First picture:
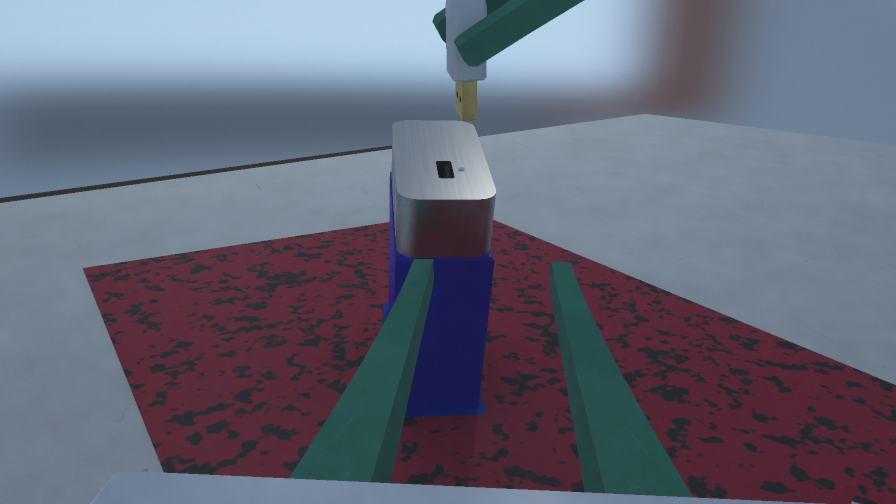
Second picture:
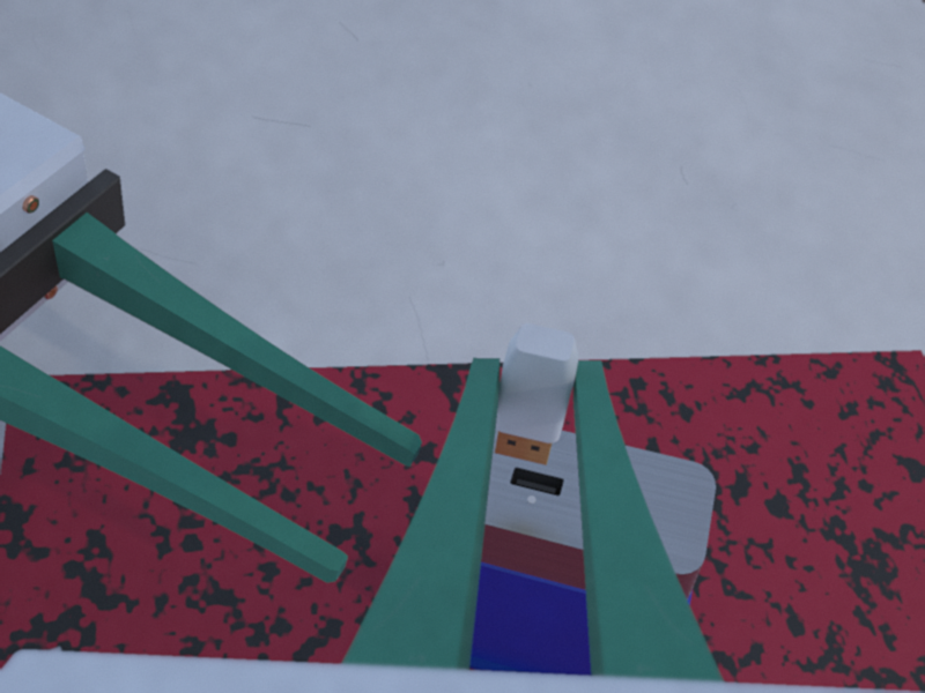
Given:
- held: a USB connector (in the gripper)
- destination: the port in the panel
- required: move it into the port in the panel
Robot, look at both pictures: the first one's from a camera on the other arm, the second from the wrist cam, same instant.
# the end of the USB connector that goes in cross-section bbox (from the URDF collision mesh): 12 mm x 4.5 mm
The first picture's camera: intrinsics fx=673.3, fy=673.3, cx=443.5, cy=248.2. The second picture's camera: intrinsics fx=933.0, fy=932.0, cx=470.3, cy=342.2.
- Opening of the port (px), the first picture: [445, 169]
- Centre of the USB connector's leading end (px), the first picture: [466, 114]
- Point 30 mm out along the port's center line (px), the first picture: [450, 79]
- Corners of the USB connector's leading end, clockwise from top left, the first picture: [455, 109], [469, 108], [477, 120], [462, 121]
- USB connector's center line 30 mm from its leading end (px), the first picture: [465, 12]
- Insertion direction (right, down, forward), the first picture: [-0.05, 0.84, 0.54]
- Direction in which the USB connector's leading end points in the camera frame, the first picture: [0.02, 0.88, 0.48]
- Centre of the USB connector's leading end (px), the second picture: [522, 451]
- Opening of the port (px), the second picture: [537, 481]
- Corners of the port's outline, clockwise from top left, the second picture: [514, 466], [564, 478], [559, 496], [509, 484]
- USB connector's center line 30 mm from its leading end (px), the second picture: [539, 367]
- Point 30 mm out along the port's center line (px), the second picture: [542, 411]
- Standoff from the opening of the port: 20 mm
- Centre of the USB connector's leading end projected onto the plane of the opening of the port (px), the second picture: [519, 496]
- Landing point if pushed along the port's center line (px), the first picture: [461, 173]
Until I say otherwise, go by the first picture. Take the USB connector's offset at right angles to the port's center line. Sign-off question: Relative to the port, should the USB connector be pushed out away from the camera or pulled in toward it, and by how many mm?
Out away from the camera, 2 mm
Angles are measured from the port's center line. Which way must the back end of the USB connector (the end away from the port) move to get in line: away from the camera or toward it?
Toward it
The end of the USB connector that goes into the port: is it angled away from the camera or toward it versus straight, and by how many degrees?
Toward the camera, 3.9°
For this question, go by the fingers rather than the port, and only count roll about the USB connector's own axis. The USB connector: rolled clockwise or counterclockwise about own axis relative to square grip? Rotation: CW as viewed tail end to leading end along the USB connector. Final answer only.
Clockwise
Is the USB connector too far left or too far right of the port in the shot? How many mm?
Right, 6 mm
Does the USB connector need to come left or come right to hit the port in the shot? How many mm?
Left, 6 mm
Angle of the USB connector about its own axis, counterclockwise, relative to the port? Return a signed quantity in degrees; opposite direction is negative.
3.5
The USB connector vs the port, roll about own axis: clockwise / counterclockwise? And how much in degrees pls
Counterclockwise, 3.5°
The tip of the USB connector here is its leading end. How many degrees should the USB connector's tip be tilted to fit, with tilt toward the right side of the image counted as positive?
-4.1°
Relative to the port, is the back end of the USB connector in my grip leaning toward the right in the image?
No
